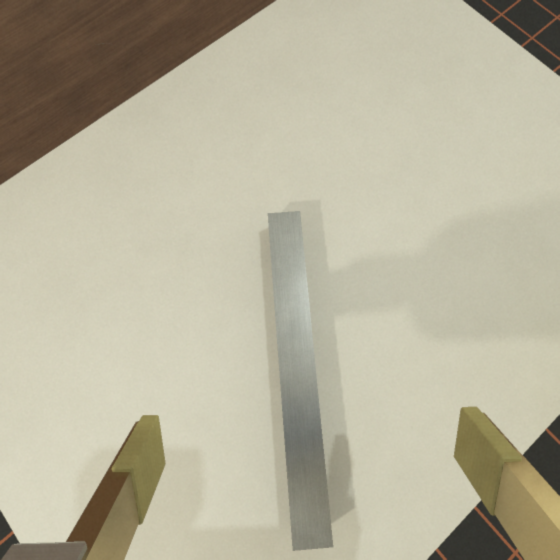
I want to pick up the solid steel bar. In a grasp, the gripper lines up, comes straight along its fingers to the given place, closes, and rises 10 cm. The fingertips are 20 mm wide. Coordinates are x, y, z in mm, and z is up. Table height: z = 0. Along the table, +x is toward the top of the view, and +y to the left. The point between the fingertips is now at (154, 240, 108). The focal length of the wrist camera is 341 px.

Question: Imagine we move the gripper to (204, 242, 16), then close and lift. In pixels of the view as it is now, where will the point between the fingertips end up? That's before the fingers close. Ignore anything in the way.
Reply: (294, 326)

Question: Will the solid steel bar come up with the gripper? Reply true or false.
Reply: true

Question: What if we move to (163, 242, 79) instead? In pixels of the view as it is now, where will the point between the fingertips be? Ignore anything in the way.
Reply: (301, 400)

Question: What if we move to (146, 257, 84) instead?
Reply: (266, 443)
